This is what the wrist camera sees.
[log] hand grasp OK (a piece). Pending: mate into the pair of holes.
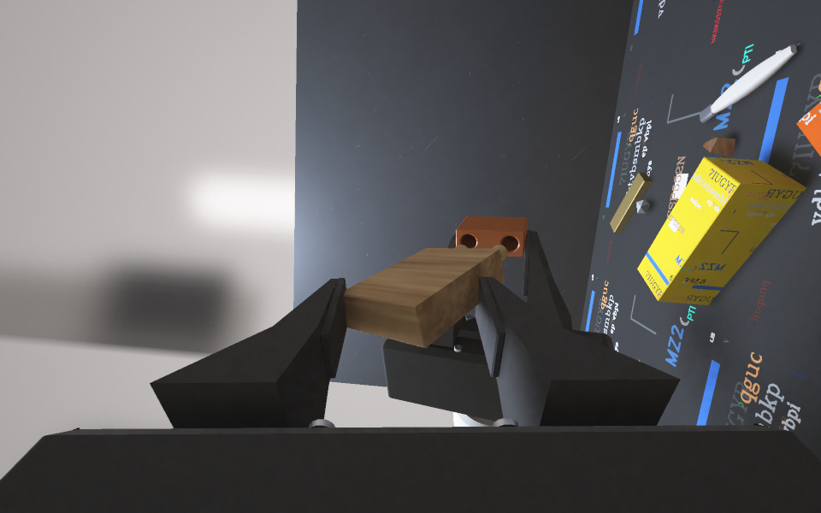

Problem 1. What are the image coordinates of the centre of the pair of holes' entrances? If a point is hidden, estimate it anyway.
(488, 243)
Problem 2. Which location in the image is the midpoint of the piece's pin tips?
(481, 251)
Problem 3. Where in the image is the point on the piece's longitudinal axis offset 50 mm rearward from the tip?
(412, 296)
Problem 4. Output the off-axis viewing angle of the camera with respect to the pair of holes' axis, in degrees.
20.7°
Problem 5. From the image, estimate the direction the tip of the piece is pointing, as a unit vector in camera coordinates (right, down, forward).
[0.64, -0.33, 0.69]
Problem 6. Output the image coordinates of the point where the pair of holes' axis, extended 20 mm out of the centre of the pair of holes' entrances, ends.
(481, 258)
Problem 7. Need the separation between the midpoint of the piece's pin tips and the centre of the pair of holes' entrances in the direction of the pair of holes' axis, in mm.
9 mm
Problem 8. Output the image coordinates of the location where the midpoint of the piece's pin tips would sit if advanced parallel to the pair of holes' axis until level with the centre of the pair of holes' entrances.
(485, 244)
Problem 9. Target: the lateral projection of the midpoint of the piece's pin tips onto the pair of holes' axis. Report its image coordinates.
(485, 249)
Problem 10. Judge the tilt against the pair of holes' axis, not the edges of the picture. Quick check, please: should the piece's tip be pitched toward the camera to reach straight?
No
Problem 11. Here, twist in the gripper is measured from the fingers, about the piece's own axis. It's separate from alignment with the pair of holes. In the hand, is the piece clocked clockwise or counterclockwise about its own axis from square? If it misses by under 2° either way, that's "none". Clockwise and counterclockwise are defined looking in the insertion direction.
counterclockwise
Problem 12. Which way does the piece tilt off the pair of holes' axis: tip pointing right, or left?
right
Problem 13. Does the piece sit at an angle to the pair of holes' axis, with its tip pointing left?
no
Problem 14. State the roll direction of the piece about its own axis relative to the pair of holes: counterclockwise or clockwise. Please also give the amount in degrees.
counterclockwise, 9.5°
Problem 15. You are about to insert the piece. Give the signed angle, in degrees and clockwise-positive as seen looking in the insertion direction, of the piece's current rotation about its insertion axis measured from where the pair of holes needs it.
-9.5°
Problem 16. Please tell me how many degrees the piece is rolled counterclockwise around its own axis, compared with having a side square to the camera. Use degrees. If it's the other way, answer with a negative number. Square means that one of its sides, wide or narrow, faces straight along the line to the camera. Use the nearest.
-29.2
